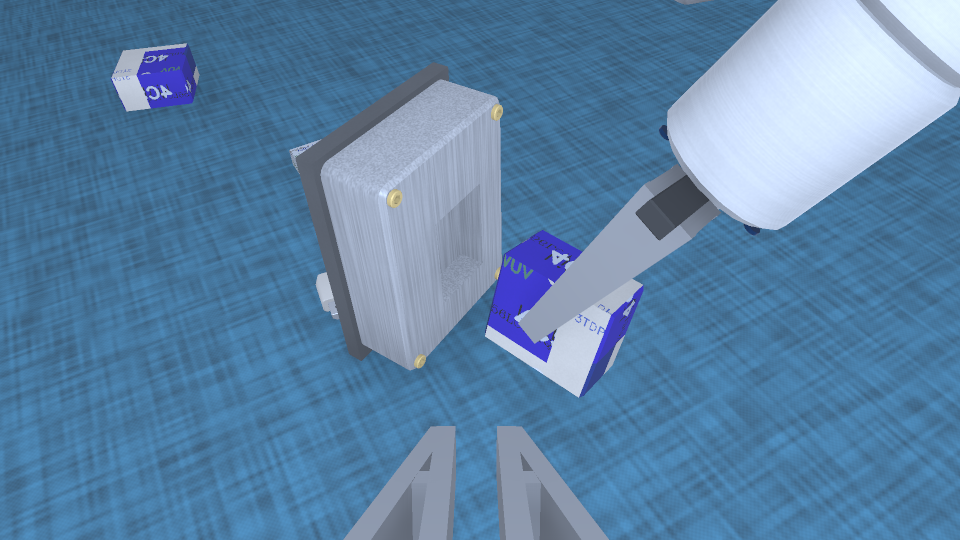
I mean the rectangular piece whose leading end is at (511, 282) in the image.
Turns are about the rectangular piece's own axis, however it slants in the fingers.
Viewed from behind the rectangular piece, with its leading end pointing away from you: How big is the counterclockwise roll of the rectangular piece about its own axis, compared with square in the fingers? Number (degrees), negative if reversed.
2
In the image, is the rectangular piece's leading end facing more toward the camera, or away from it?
away
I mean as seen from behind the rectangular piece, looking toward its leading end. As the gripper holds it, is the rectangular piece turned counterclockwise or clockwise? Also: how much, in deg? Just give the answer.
counterclockwise, 2°
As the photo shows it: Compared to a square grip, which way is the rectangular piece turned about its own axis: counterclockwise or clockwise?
counterclockwise
